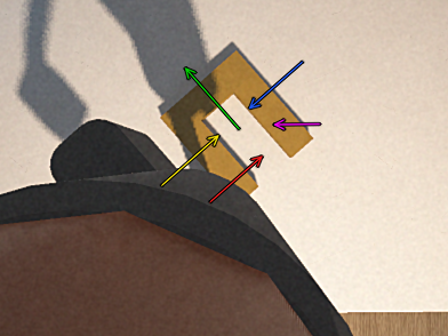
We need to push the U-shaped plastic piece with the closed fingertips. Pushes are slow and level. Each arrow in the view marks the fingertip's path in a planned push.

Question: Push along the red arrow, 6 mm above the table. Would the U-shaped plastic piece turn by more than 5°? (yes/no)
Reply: yes
